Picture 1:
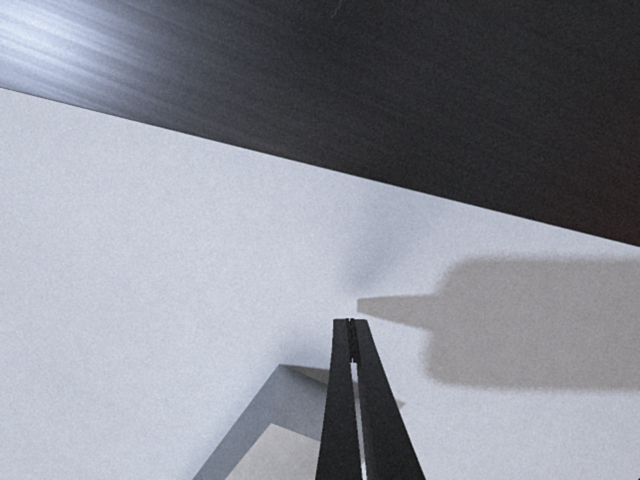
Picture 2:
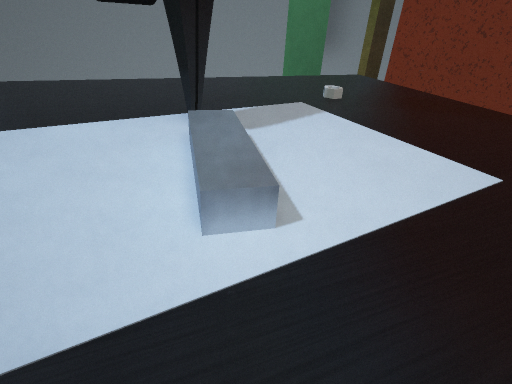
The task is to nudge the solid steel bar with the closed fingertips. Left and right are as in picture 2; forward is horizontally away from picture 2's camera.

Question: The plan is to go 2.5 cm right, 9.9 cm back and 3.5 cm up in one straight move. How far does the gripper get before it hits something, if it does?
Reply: About 3.6 cm
